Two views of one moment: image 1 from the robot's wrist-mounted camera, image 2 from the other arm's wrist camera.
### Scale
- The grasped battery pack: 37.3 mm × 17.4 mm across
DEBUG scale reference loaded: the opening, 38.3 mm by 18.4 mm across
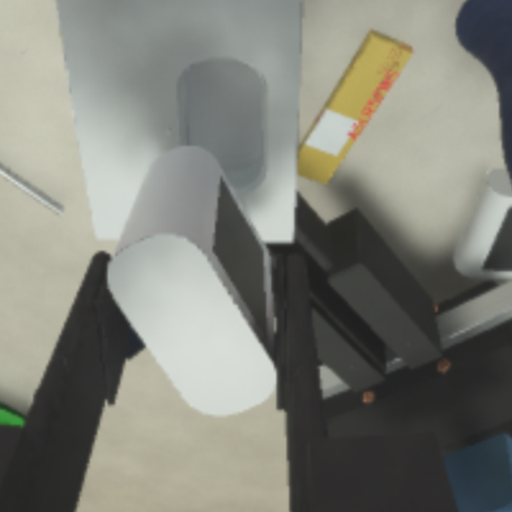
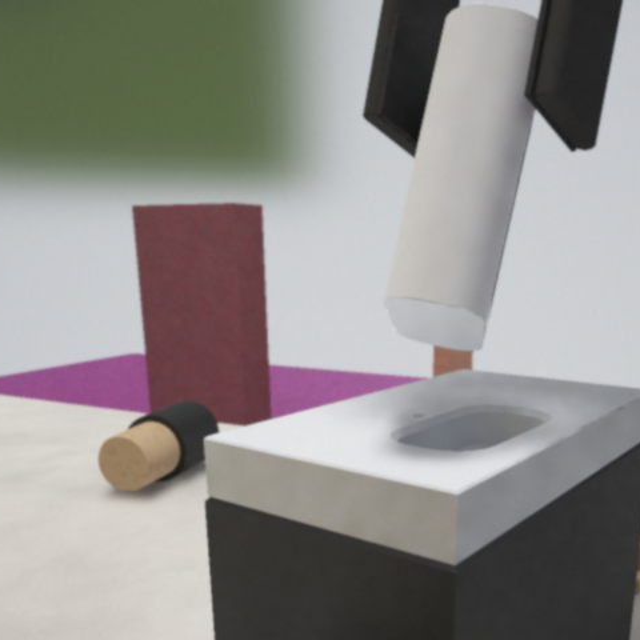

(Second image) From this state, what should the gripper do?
Swing the grasped battery pack's tail end 11° to the left and 18° toward the viewer, pivoting on its leading end. Turn it 27° clockwise, as seen from its tail end. Shift the grasped battery pack 7.9 mm to the right and 7.8 mm away from the viewer. Then guide it straight in.
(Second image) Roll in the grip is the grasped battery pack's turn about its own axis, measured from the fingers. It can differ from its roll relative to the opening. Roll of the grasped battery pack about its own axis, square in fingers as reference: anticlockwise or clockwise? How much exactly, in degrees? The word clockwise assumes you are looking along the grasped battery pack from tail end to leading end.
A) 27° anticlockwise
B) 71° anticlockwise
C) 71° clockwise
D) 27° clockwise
A
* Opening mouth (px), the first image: (223, 131)
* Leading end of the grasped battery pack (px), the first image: (208, 221)
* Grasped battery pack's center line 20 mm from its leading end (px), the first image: (203, 260)
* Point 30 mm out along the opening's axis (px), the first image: (218, 218)
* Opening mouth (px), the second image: (475, 425)
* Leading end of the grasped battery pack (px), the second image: (436, 327)
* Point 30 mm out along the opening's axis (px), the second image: (481, 267)
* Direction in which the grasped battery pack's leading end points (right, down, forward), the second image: [-0.22, 0.98, 0.01]
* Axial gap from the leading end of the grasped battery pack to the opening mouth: 19.7 mm
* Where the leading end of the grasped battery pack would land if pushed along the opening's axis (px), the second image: (433, 433)
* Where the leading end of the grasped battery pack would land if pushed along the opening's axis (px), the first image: (212, 166)
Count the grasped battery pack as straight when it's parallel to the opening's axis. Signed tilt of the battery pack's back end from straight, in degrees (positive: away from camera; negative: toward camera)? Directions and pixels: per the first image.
-21°
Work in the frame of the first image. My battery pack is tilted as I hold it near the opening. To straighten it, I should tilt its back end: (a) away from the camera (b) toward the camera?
a
